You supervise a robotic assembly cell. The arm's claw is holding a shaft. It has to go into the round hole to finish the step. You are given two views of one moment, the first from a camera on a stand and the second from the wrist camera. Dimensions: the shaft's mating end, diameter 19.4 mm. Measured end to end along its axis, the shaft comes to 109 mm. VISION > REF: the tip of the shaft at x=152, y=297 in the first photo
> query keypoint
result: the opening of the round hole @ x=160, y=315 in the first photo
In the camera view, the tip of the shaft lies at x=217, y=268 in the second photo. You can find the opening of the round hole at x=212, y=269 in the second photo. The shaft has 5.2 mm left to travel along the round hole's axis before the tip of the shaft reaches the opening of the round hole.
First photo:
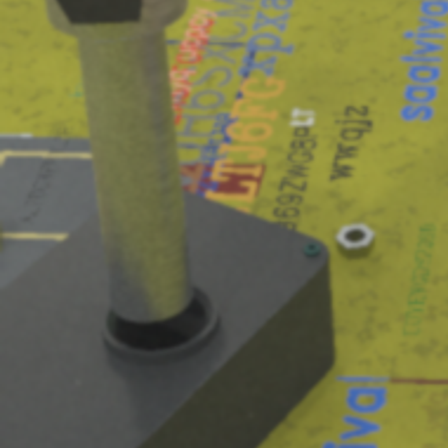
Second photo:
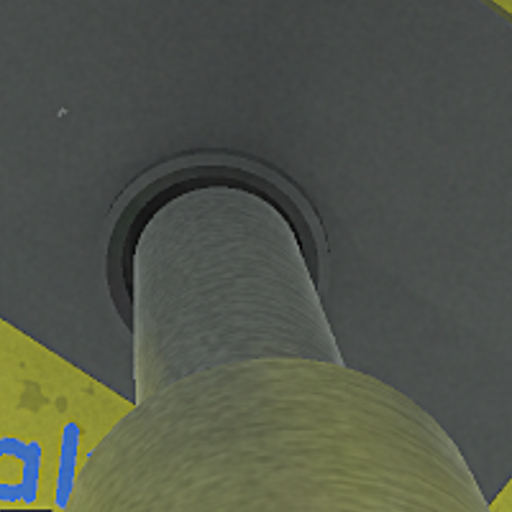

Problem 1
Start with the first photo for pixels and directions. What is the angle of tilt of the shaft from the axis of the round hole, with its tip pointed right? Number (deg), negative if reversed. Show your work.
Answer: Tip at x=152, y=297
50 mm back along its center line: x=131, y=123
If it were straight, that would be at x=130, y=134
The difference has a component of 2.3 px right
At about 4.53 px/mm, that's 2.3 / 4.53 = 0.5 mm
Its back end leans asin(0.5 / 50) = 1° that way, so its tip points left
Final answer: -1
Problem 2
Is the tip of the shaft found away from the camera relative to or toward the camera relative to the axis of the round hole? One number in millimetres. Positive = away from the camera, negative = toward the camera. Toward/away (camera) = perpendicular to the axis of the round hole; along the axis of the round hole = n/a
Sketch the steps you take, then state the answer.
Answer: The first photo: tip at x=152, y=297, round hole at x=160, y=315
The second photo: tip at x=217, y=268, round hole at x=212, y=269
Let g be the gap along the axis, d the offset away from the first photo's camera, and s the offset to the right in the first photo
s ≈ -1.3 mm
In the first photo it looks 4.6 mm out along the axis: 0.76 g + 0.65 d = 4.6
In the second photo it looks 0.6 mm across the axis (right is positive): 0.95 d + 0.32 s = 0.6
Solving: g = 5.1 mm, d = 1.1 mm
Final answer: +1.1
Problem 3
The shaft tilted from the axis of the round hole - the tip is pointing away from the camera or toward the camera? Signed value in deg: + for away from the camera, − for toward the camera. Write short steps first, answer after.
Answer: Tip at x=152, y=297
50 mm back along its center line: x=131, y=123
If it were straight, that would be at x=130, y=134
The difference has a component of 11.6 px away from the camera
At about 2.49 px/mm, that's 11.6 / 2.49 = 4.7 mm
Its back end leans asin(4.7 / 50) = 5° that way, so its tip points toward the camera
Final answer: -5
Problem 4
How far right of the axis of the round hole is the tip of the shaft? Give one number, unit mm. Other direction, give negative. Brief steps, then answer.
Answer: Tip at x=152, y=297, round hole at x=160, y=315
Gap along the axis ≈ 5.2 mm
Pushed straight in, it lands at x=154, y=313
Its miss has a component of 5.7 px left
Scale that way ≈ 4.26 px/mm
Offset = 5.7 / 4.26 = 1.3 mm
Final answer: -1.3
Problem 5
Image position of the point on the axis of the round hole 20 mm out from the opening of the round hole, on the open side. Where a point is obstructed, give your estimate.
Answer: x=152, y=253
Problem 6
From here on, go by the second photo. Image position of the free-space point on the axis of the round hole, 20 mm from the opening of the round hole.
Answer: x=204, y=318
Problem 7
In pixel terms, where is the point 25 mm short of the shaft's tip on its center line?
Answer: x=229, y=332
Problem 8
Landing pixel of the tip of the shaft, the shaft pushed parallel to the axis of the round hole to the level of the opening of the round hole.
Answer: x=219, y=257
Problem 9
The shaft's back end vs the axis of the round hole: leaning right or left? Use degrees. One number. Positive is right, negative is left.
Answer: +5
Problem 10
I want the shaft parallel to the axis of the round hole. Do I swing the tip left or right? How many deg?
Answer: 5° right
